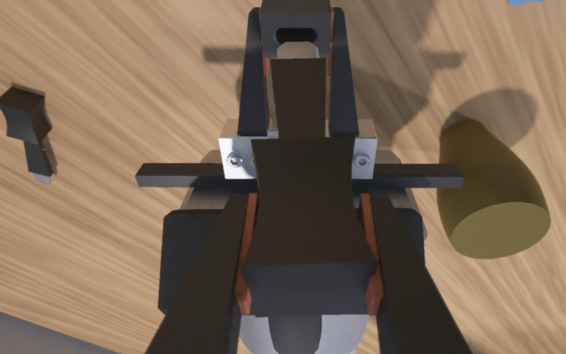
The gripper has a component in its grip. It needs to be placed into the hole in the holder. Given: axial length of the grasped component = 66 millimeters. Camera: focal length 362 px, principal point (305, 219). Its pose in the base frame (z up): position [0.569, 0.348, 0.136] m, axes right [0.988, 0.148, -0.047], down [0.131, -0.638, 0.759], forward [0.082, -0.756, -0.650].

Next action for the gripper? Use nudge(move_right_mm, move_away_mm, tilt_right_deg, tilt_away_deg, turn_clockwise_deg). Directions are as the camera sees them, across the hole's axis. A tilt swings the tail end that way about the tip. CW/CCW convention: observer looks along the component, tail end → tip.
nudge(-0.6, 2.3, -3, -3, 0)

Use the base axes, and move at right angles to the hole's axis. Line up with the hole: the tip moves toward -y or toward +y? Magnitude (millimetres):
-y, 2 mm

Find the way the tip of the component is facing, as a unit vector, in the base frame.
[-0.09, 0.05, -0.99]

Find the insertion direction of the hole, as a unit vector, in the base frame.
[-0.04, 0.00, -1.00]

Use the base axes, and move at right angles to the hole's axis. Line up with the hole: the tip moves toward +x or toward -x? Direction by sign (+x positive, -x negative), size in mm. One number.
0

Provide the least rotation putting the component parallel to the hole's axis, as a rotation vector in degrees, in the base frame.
[-3, -3, 0]

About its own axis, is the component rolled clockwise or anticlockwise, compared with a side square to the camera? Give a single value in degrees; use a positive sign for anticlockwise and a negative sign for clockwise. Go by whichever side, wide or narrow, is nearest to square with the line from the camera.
-2
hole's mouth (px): (295, 36)
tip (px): (297, 46)
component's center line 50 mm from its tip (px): (305, 202)
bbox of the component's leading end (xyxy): [282, 41, 312, 51]
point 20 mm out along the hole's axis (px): (293, 73)
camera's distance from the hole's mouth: 11.0 cm
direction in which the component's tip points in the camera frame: [-0.04, -0.80, 0.60]
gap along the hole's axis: 11 mm
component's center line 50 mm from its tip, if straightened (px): (289, 189)
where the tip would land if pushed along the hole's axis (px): (298, 28)
